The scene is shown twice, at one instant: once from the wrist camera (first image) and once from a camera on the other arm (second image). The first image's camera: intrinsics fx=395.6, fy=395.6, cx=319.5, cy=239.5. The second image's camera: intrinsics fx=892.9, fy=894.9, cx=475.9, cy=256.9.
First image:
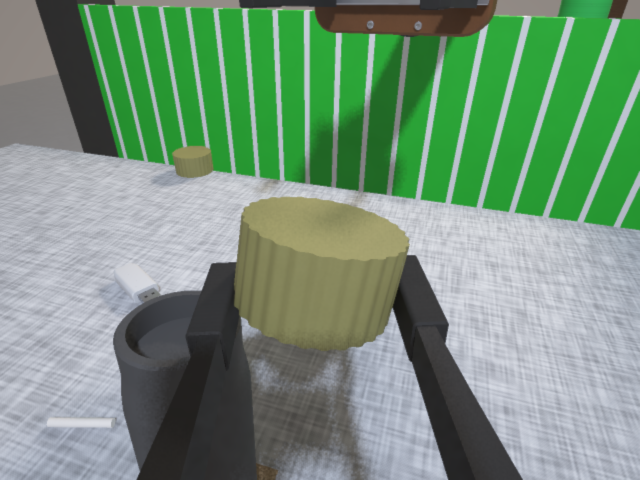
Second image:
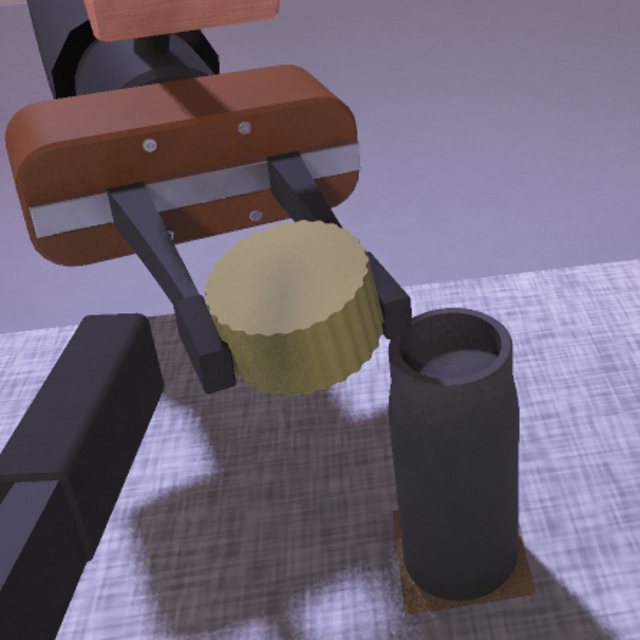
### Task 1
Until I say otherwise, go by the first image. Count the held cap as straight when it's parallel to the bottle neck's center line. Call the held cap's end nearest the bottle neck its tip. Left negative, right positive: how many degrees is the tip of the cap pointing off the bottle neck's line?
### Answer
-8.7°
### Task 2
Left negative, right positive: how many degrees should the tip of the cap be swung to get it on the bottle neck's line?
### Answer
8.7°
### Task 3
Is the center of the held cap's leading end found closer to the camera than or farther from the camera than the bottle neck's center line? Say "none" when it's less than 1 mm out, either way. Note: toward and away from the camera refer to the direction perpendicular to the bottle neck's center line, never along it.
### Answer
closer
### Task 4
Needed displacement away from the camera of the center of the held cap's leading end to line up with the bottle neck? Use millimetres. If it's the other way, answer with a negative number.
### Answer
15.0
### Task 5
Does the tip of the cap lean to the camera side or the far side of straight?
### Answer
It leans to the camera side, by 3.7°.
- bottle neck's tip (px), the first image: [179, 323]
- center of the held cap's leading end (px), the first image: [311, 300]
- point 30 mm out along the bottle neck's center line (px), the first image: [165, 238]
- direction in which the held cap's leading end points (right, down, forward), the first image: [-0.17, 0.91, 0.37]
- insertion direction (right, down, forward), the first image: [-0.04, 0.89, 0.46]
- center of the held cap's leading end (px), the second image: [307, 334]
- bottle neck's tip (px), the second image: [450, 344]
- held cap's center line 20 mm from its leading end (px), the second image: [290, 284]
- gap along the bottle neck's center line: 15.1 mm
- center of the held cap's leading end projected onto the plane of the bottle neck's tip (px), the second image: [313, 374]
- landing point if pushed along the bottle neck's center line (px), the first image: [310, 341]
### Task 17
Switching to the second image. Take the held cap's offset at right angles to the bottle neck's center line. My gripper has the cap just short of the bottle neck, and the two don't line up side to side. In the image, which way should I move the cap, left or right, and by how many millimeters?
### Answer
Right, 41.3 mm
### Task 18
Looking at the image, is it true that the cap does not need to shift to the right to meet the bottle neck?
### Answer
No
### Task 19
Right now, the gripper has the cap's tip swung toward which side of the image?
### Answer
Right
